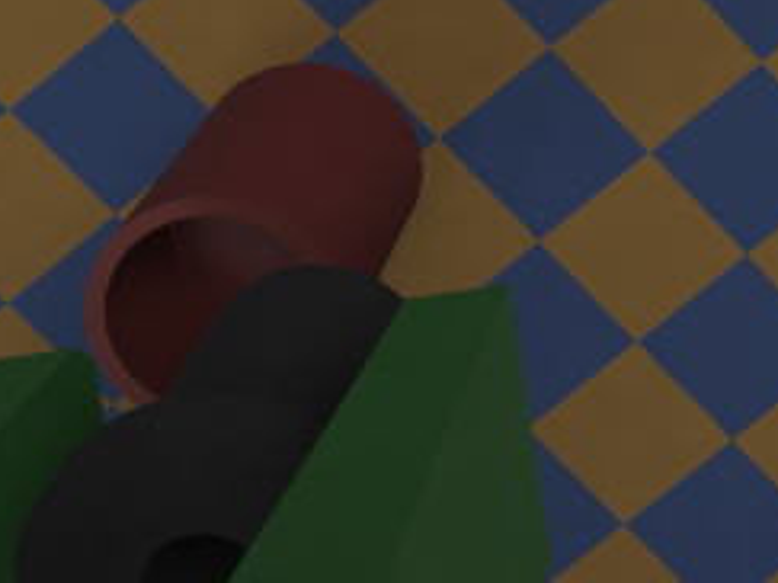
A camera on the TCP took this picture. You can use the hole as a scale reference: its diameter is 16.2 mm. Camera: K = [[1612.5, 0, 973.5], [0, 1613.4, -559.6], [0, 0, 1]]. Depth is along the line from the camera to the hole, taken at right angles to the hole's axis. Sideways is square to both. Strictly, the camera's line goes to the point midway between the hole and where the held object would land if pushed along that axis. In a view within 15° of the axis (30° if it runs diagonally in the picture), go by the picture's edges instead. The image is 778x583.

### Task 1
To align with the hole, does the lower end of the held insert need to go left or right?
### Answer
Left
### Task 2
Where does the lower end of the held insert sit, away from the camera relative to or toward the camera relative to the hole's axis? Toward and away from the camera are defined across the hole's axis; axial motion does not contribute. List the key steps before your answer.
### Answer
Leading end at [320, 373], hole at [215, 315]
Gap along the axis ≈ 11.0 mm
Pushed straight in, it lands at [375, 267]
Its miss has a component of 114.4 px toward the camera
Scale that way ≈ 12.39 px/mm
Offset = 114.4 / 12.39 = 9.2 mm
=> Toward
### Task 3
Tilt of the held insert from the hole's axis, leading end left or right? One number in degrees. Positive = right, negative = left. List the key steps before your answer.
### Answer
Leading end at [320, 373]
10 mm back along its center line: [259, 488]
If it were straight, that would be at [260, 490]
The difference has a component of 1.9 px left
At about 16.36 px/mm, that's 1.9 / 16.36 = 0.1 mm
Its rear end leans asin(0.1 / 10) = 1° that way, so its leading end points right
=> +1
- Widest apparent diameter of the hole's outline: 222 px
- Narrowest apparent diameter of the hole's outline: 196 px
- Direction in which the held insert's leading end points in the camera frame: [-0.03, -0.13, 0.99]
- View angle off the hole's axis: 41 degrees
